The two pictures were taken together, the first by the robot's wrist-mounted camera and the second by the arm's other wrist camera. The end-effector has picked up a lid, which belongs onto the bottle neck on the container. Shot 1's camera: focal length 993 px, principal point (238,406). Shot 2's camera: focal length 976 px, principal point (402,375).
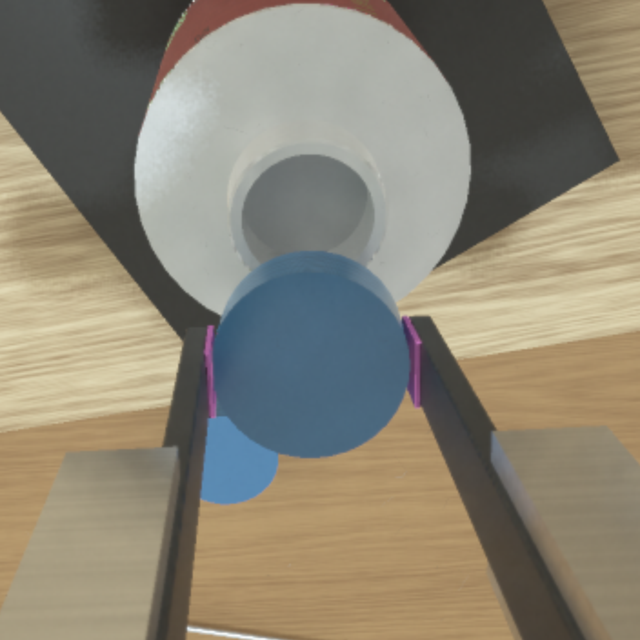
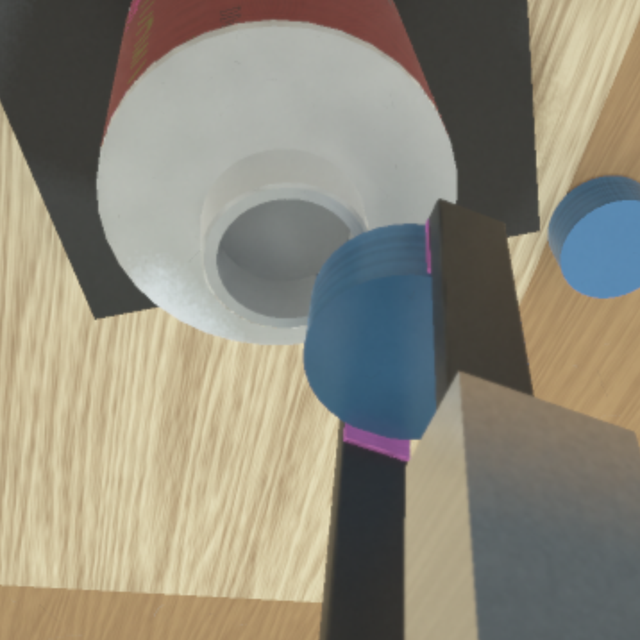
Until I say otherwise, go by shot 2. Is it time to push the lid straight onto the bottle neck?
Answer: Not yet. Swing the lid's rear end 9.3 degrees right, pivoting on its leading end. Shift the lid 19.8 mm left and 11.5 mm closer to the camera. Then slide it straight on.
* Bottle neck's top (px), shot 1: (307,219)
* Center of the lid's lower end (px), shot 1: (310,340)
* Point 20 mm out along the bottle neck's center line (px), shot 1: (314,262)
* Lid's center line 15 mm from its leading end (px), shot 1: (309,367)
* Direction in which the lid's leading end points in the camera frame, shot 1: [0.07, -0.39, 0.92]
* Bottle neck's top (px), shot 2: (288,261)
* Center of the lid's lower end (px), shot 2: (409,308)
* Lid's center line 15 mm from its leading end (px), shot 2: (408,360)
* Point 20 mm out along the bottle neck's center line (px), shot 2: (295,329)
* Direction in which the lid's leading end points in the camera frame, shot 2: [0.02, -0.64, 0.77]
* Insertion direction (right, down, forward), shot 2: [-0.15, -0.63, 0.76]
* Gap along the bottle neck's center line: 4.4 mm
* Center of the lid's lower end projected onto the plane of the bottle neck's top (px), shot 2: (406,294)
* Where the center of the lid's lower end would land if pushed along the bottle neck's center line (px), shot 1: (309,330)
